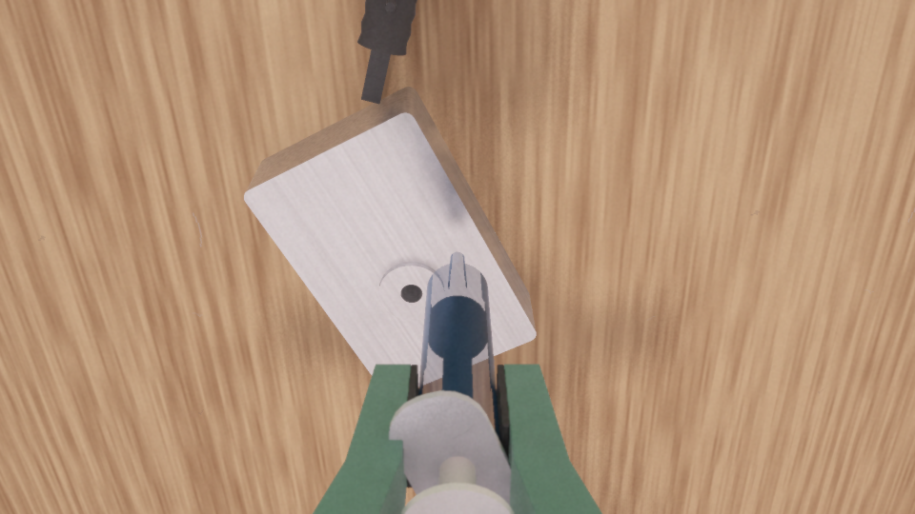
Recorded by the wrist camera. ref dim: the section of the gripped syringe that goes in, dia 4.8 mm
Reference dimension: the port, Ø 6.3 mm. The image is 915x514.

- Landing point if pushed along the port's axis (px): x=457, y=241
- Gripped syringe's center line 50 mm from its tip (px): x=457, y=356
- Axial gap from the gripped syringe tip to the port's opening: 9.0 mm
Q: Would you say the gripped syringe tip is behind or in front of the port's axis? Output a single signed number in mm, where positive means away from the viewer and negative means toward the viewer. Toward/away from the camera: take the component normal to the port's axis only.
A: -17.4
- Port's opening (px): x=411, y=293
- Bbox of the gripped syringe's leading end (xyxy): [450, 251, 464, 264]
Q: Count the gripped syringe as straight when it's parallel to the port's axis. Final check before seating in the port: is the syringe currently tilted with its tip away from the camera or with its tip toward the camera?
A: It is tilted with its tip 7° away from the camera.
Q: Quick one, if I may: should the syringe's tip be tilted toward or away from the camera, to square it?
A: Toward
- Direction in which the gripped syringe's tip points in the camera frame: [0.00, -0.40, 0.92]
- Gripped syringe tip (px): x=457, y=258
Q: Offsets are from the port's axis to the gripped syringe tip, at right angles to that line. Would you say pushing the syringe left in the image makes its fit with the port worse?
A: No
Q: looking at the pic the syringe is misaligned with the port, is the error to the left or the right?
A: to the right
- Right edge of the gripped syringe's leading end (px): x=464, y=258
